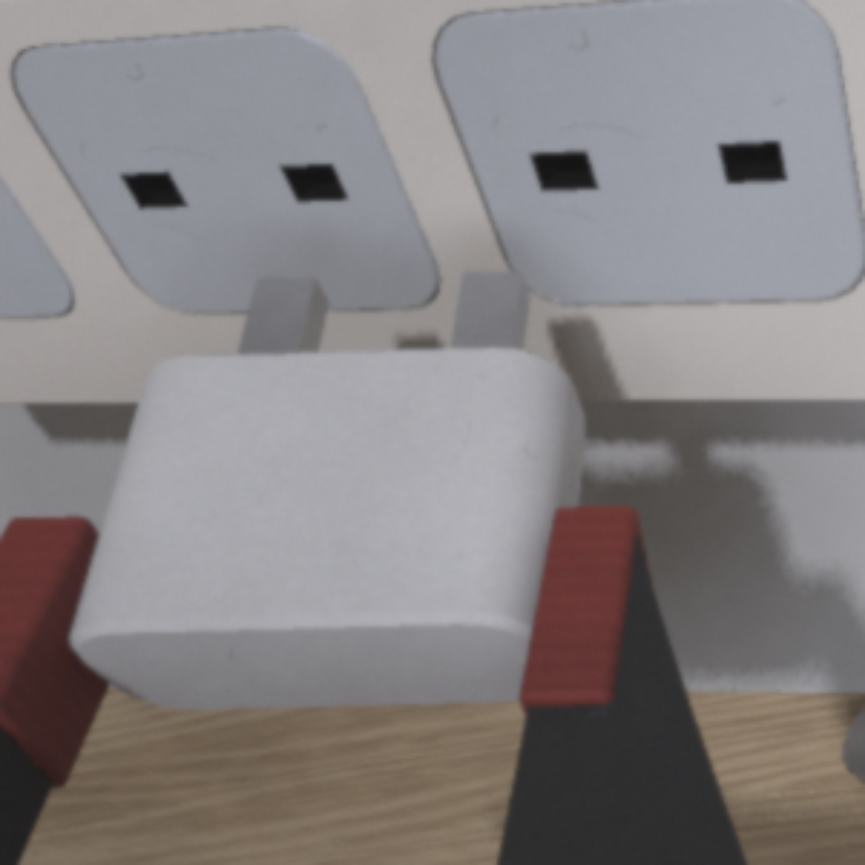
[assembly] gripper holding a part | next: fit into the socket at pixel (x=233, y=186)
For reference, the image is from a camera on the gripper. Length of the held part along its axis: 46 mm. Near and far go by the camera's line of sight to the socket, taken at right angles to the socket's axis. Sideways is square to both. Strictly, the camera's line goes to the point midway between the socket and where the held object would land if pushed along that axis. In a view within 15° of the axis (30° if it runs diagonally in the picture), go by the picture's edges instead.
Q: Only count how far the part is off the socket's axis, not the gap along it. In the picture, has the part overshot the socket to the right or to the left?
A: It has overshot to the right.
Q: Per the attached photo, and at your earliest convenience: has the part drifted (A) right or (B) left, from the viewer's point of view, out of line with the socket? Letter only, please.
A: A
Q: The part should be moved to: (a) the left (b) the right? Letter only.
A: a
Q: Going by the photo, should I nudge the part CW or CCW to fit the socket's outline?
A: Nudge it 8° CCW.
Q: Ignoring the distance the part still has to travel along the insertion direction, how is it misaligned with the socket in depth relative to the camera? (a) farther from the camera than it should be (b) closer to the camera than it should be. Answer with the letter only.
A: b
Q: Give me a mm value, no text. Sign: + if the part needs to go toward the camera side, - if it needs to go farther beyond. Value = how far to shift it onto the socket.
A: -20
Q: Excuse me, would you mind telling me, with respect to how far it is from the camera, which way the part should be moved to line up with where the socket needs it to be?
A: Farther from the camera
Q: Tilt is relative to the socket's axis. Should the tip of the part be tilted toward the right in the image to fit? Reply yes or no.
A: yes
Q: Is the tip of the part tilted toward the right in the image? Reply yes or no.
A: no
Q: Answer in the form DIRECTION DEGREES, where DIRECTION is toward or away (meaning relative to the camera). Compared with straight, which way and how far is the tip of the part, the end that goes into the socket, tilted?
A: toward 2
